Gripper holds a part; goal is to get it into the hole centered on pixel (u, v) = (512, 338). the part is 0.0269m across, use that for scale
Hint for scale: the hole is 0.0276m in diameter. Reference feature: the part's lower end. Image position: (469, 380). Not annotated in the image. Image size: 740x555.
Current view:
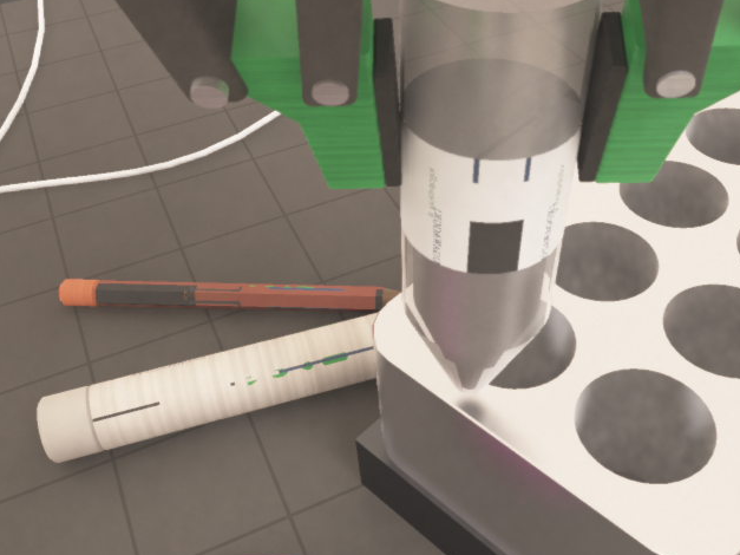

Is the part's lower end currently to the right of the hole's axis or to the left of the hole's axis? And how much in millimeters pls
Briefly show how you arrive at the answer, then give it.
Tip at (469, 380), hole at (512, 338)
Gap along the axis ≈ 5.1 mm
Pushed straight in, it lands at (469, 396)
Its miss has a component of 40.3 px left
Scale that way ≈ 4.75 px/mm
Offset = 40.3 / 4.75 = 8.5 mm
Final answer: left, 8.5 mm
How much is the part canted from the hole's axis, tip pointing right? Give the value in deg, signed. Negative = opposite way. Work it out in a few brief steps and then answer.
Tip at (469, 380)
50 mm back along its center line: (485, 184)
If it were straight, that would be at (473, 185)
The difference has a component of 11.4 px right
At about 6.27 px/mm, that's 11.4 / 6.27 = 1.8 mm
Its top leans asin(1.8 / 50) = 2° that way, so its tip points left
Final answer: -2
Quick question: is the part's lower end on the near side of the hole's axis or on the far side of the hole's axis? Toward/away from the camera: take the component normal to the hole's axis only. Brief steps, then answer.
Tip at (469, 380), hole at (512, 338)
Gap along the axis ≈ 5.1 mm
Pushed straight in, it lands at (469, 396)
Its miss has a component of 59.8 px to the near side
Scale that way ≈ 3.68 px/mm
Offset = 59.8 / 3.68 = 16.2 mm
Final answer: near side
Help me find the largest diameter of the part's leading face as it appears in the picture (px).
33 px
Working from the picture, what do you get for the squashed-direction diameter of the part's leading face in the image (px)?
26 px
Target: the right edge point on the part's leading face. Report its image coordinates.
(486, 382)
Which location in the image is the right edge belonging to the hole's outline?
(576, 342)
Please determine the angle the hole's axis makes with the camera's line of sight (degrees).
41°
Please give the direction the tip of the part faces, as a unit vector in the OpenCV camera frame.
[0.00, 0.72, 0.70]
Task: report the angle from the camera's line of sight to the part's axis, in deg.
39°
